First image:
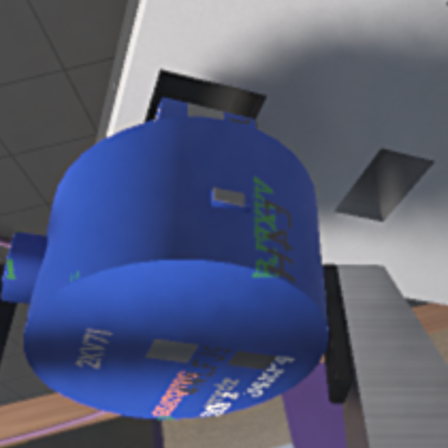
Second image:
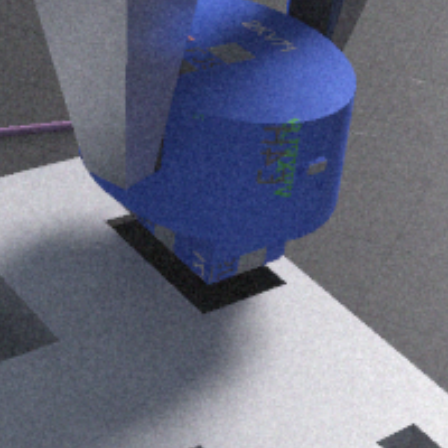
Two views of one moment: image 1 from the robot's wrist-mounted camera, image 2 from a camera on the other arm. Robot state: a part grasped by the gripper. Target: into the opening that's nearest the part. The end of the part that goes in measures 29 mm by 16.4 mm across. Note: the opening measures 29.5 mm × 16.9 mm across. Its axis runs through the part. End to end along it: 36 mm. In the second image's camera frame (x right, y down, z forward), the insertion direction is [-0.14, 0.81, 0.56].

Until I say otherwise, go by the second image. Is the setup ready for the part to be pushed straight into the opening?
Yes. It's lined up and straight, so push it straight in.

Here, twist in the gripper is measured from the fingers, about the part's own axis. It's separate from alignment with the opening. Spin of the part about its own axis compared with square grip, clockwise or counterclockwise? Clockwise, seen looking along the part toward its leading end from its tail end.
clockwise
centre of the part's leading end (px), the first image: [188, 161]
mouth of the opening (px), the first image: [190, 144]
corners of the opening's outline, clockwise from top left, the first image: [164, 74], [260, 98], [210, 200], [130, 183]
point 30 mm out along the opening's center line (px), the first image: [180, 287]
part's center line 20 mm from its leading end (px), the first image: [181, 256]
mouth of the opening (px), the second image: [194, 251]
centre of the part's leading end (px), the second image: [197, 231]
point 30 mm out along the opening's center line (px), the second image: [213, 107]
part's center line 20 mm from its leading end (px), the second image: [210, 135]
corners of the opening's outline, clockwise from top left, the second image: [111, 222], [185, 200], [279, 282], [204, 309]
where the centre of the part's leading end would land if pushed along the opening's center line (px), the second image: [195, 251]
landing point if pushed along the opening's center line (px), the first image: [189, 144]
